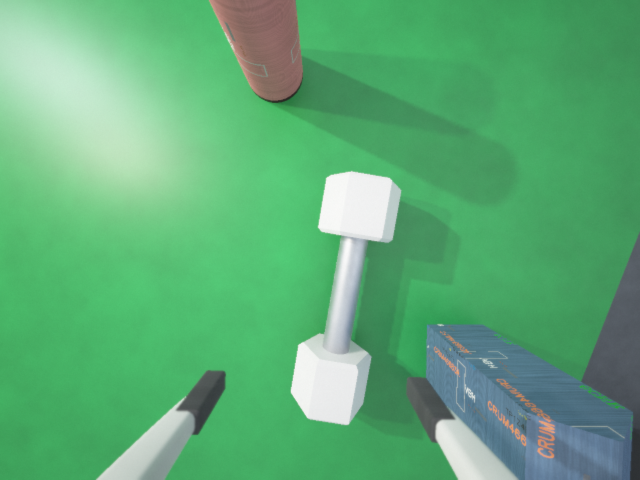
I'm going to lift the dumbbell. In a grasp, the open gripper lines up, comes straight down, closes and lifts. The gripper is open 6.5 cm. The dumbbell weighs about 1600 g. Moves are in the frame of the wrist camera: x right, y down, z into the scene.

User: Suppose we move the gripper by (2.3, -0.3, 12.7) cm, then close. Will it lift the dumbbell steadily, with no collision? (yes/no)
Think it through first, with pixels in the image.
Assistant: Open fingertips: (306, 295) and (383, 298)
Their height above the table: 3.8 cm
Way in: clear.
The fingers overlap it by 0.2 cm from their tips.
They meet a corner or a slope.
That's too steep for friction to hold.
Answer: no

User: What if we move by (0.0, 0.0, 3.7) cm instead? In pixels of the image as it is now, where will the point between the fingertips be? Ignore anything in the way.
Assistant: (317, 342)

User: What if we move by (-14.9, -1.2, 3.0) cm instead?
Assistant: (4, 323)

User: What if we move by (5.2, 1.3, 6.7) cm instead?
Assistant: (402, 344)

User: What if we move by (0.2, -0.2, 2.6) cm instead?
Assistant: (320, 347)
